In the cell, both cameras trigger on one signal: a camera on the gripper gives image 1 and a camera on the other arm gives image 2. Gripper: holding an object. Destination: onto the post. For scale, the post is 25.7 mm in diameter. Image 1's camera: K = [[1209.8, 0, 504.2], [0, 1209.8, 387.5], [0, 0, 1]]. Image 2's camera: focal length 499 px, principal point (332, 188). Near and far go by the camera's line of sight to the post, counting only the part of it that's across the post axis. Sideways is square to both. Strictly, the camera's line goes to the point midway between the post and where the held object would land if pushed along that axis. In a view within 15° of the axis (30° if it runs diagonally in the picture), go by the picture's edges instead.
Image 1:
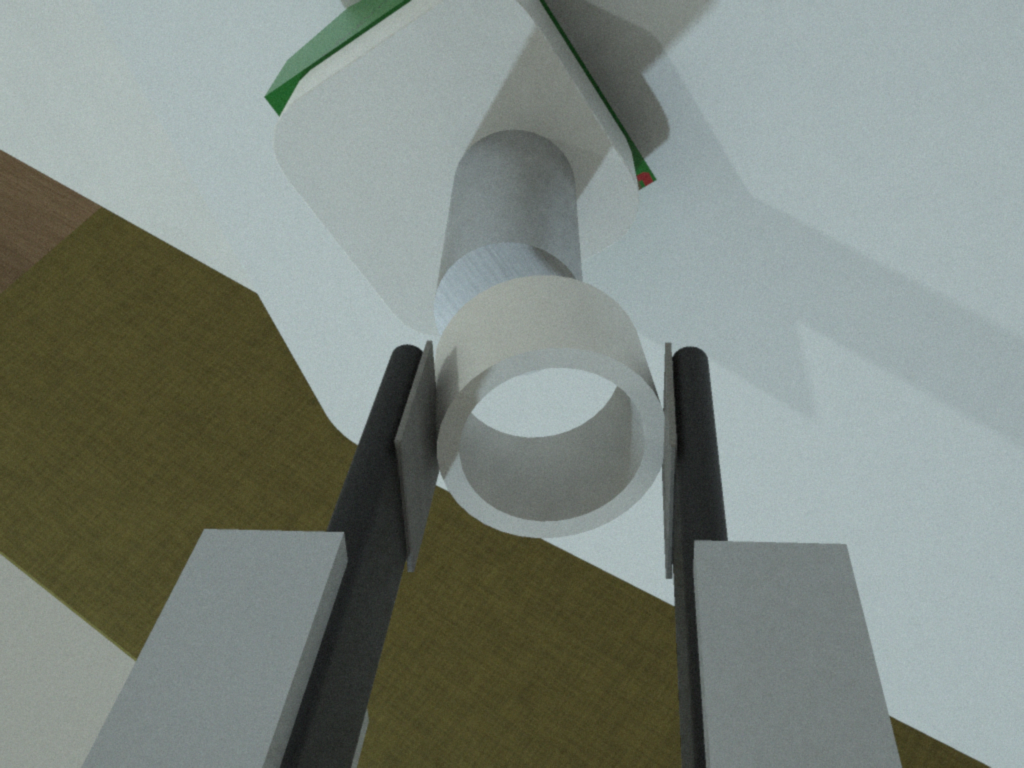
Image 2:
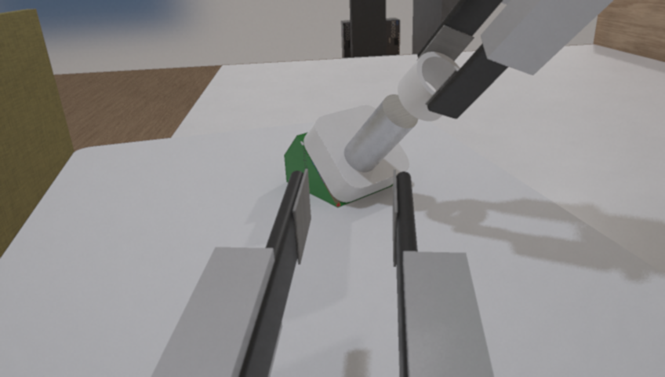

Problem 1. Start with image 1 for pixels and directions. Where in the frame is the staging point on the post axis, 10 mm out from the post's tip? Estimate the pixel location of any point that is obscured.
(508, 339)
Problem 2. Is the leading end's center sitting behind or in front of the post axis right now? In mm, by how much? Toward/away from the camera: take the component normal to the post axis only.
in front, 1.3 mm
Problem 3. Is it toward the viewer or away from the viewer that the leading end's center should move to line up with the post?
away
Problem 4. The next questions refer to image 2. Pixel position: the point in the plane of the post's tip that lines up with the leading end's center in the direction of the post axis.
(402, 117)
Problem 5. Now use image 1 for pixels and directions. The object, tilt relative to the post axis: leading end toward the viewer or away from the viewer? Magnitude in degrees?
toward, 1°
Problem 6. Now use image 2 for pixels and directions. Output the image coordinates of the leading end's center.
(421, 97)
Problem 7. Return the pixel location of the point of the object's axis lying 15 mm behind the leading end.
(435, 83)
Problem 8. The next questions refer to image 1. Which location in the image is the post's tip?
(509, 311)
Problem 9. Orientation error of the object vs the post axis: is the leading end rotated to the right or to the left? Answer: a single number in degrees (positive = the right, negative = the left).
-5
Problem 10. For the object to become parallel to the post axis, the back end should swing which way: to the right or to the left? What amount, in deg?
left, 5°
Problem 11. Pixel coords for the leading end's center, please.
(538, 367)
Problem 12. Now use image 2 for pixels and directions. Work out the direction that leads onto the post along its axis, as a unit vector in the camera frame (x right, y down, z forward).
[-0.40, 0.45, 0.79]
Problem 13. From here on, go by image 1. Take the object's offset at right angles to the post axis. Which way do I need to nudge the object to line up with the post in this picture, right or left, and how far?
Left, 4.9 mm
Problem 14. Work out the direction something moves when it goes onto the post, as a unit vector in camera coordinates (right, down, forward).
[0.02, -0.51, 0.86]
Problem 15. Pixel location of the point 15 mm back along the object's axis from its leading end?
(548, 421)
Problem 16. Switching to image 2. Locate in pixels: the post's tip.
(400, 111)
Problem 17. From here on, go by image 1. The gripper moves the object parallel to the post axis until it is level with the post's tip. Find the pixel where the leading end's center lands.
(537, 305)
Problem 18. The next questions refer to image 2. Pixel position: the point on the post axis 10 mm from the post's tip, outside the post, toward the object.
(409, 101)
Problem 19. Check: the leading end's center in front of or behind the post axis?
in front
